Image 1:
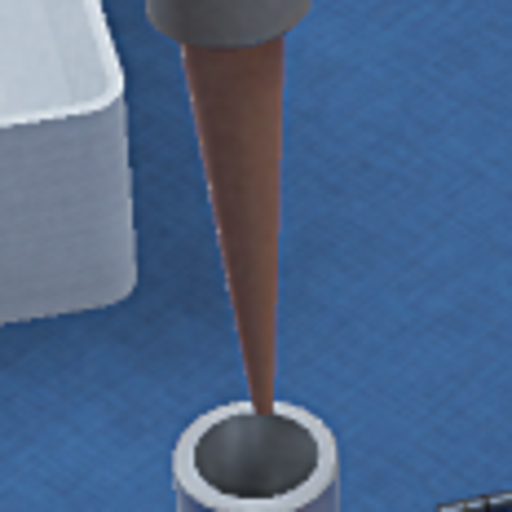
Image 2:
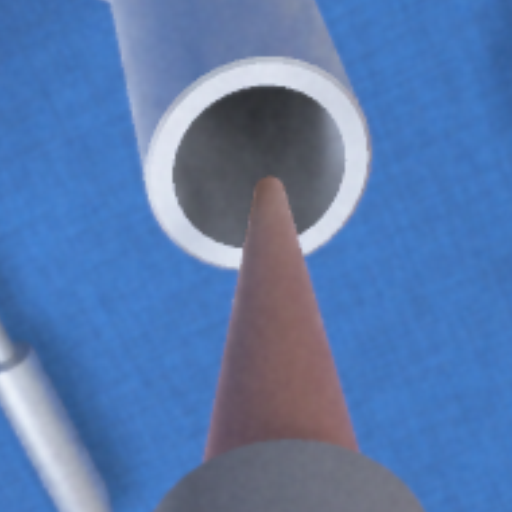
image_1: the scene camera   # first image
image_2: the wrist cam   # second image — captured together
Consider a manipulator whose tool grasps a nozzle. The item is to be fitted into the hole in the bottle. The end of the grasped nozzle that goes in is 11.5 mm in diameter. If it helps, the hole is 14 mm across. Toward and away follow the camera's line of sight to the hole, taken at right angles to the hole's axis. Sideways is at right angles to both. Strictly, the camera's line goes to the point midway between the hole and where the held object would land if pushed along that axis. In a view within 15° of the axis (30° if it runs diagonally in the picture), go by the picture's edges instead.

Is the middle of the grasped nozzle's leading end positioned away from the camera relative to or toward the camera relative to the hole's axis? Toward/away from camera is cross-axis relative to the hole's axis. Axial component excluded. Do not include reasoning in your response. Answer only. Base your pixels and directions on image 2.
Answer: Toward
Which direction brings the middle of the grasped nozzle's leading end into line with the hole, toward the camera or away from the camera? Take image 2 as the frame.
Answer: Away
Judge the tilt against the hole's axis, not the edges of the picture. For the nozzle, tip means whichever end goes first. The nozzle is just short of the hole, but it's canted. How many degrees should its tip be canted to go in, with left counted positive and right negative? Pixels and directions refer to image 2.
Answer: +6°
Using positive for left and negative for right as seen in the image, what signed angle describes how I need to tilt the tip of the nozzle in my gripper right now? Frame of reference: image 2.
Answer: 6°
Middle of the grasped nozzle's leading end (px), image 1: (263, 409)
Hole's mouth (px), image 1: (256, 455)
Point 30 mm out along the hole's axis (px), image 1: (247, 251)
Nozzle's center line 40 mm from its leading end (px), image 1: (237, 103)
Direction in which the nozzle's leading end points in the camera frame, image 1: [0.05, 0.80, 0.60]
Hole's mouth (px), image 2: (258, 169)
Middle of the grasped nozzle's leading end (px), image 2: (269, 190)
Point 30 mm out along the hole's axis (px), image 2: (312, 345)
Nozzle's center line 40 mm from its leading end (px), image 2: (280, 456)
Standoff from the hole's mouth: 6.6 mm
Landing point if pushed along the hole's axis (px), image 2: (258, 156)
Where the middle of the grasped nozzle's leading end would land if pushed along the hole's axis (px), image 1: (265, 452)
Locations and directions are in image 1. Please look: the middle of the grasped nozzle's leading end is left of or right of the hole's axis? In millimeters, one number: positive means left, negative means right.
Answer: -1.0
